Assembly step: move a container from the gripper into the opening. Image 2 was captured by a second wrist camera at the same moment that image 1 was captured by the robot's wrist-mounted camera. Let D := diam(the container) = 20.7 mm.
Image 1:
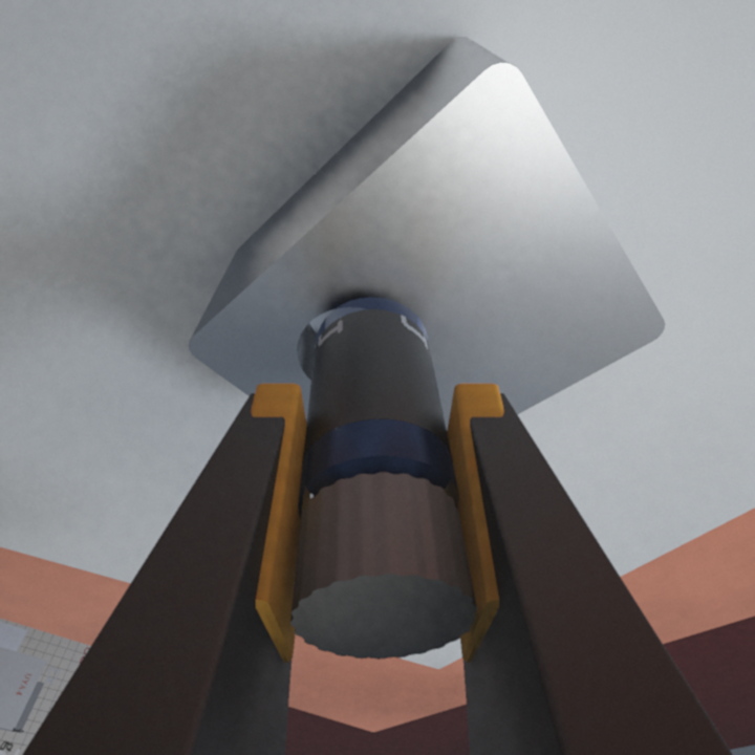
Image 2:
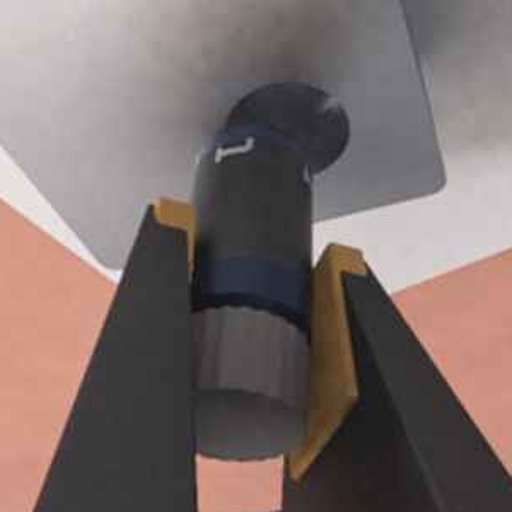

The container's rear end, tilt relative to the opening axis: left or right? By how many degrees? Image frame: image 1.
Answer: 2° right
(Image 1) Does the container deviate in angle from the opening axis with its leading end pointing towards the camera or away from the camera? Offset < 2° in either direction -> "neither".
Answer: neither
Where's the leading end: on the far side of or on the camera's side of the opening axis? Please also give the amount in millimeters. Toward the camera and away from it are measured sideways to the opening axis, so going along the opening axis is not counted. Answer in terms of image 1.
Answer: 6.0 mm to the camera's side
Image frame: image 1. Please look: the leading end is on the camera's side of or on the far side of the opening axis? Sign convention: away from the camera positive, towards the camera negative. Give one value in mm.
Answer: -6.0
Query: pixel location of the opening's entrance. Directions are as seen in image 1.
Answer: (352, 355)
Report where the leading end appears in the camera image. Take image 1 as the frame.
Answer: (371, 340)
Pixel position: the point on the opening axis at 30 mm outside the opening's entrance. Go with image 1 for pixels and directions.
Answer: (344, 472)
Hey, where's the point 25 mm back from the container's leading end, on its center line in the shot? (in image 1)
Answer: (376, 436)
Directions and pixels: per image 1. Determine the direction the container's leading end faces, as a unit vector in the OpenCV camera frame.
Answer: [-0.04, -0.63, 0.77]
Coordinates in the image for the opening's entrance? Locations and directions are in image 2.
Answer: (287, 134)
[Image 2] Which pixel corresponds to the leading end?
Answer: (255, 162)
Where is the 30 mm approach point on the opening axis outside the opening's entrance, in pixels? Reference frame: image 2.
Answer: (288, 263)
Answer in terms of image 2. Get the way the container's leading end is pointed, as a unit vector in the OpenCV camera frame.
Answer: [0.07, -0.71, 0.70]
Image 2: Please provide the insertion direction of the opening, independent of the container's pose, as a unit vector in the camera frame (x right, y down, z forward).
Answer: [0.04, -0.72, 0.69]
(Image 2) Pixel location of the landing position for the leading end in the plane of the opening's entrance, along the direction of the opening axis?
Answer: (255, 151)
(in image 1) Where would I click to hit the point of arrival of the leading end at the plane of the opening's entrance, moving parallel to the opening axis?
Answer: (371, 331)
